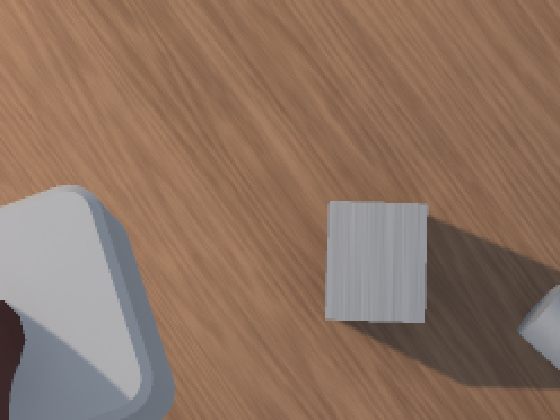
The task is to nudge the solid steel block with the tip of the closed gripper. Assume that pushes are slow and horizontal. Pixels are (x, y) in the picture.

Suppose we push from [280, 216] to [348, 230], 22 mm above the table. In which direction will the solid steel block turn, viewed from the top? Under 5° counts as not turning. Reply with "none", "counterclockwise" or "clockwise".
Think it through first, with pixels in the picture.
In the picture, it goes mostly right.
The center of mass is at [373, 261].
The push's line passes above the center of mass.
Pushing right, above the center of mass, turns it clockwise.
Answer: clockwise
